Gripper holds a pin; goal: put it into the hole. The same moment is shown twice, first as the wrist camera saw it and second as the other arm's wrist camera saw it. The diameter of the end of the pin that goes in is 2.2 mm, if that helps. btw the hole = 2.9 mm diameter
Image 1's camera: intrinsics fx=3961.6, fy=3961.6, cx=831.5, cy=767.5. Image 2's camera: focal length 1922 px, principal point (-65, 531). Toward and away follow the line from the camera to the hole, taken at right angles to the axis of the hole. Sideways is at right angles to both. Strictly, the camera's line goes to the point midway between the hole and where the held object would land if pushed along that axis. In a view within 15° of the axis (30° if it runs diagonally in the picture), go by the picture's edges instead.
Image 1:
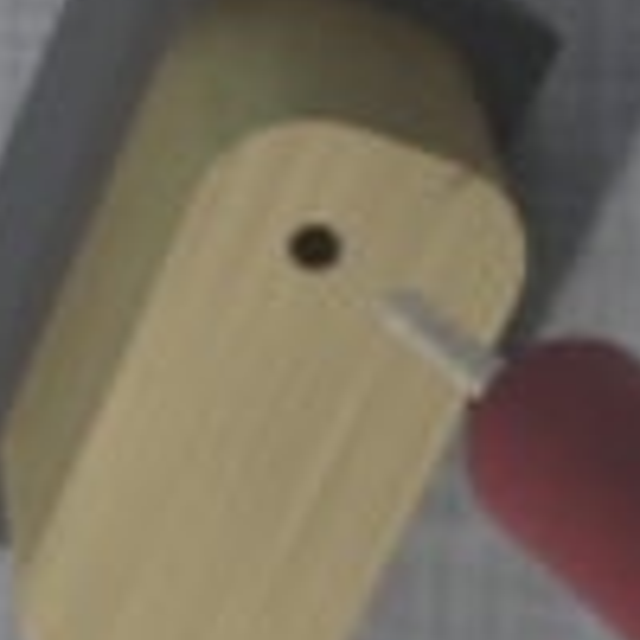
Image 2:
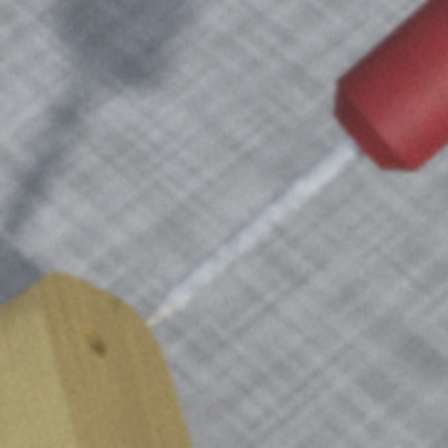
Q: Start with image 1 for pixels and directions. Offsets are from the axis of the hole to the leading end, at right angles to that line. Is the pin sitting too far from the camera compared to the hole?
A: Yes

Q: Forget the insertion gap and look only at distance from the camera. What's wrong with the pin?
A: Too far from the camera.

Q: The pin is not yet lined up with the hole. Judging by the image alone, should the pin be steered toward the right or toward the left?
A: Toward the left

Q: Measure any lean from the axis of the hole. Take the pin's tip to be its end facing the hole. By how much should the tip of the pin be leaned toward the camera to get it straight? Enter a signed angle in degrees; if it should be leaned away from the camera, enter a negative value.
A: 8°

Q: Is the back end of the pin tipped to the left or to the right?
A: right

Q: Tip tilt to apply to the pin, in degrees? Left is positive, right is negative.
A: -14°
